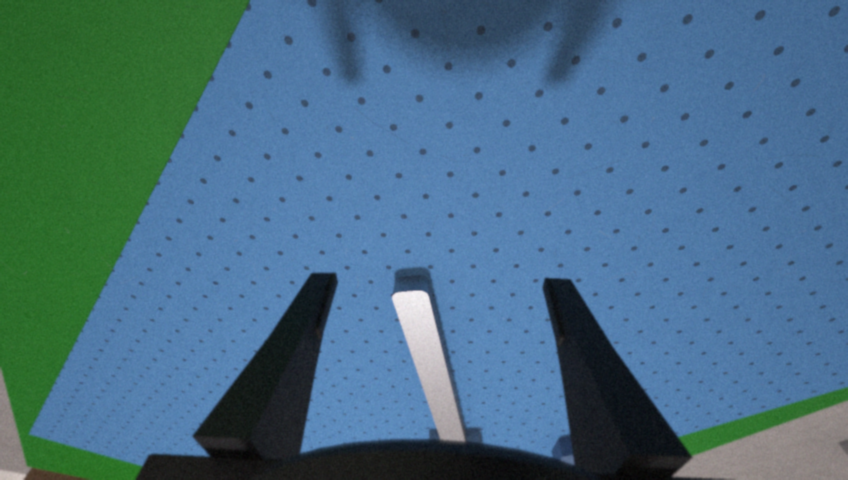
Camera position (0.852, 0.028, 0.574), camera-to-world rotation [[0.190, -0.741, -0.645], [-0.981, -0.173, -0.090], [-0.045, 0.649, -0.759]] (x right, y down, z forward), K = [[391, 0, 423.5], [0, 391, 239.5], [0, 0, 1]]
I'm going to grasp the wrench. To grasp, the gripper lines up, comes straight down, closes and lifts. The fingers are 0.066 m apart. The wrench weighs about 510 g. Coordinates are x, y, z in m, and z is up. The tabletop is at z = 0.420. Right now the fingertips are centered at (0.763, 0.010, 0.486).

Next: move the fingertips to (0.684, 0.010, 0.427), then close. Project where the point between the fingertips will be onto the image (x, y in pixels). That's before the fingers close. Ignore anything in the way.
(409, 298)

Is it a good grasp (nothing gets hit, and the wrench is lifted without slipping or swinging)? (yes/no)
no
